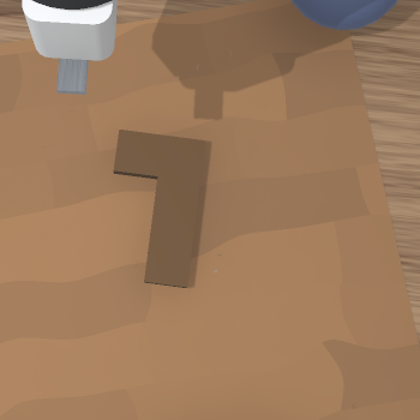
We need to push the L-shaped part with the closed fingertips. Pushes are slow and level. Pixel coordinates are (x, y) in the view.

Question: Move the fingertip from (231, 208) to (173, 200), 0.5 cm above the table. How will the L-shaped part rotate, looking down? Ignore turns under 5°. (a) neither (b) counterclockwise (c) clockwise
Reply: a
